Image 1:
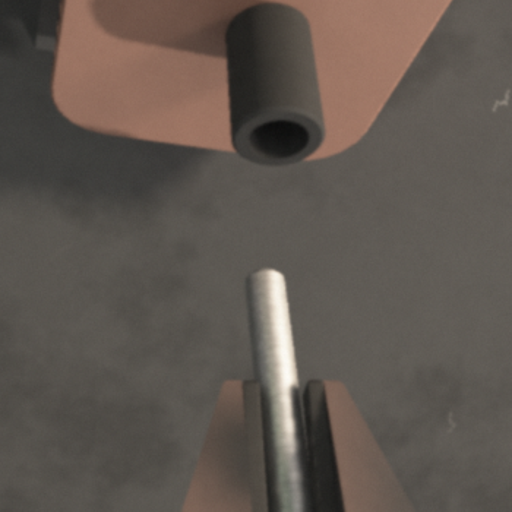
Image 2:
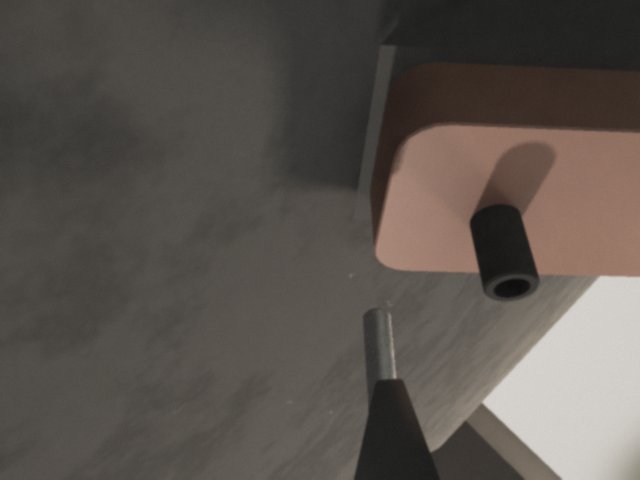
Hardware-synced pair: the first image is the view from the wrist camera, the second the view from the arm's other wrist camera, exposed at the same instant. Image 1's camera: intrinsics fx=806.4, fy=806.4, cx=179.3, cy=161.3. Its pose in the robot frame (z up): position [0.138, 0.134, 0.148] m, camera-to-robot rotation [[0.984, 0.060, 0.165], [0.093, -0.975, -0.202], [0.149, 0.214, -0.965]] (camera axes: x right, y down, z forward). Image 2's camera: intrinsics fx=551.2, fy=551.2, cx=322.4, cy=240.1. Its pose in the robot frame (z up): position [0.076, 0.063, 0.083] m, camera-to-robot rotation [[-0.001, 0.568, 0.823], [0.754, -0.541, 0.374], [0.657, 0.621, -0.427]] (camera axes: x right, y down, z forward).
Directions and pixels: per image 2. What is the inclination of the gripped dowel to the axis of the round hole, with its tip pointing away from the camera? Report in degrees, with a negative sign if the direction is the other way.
-2
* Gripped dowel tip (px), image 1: (263, 275)
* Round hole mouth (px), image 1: (278, 140)
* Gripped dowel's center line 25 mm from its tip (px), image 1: (287, 480)
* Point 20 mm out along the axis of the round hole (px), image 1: (296, 315)
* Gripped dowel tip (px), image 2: (376, 312)
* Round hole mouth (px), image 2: (511, 288)
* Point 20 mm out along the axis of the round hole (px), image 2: (539, 397)
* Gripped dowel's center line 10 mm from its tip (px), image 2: (380, 364)
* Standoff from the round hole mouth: 2.3 mm
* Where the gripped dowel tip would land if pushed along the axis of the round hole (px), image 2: (375, 301)
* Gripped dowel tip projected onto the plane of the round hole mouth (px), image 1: (262, 259)
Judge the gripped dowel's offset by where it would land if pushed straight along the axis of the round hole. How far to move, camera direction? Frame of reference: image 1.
24.1 mm toward the camera.
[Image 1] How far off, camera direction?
24.1 mm too far from the camera.
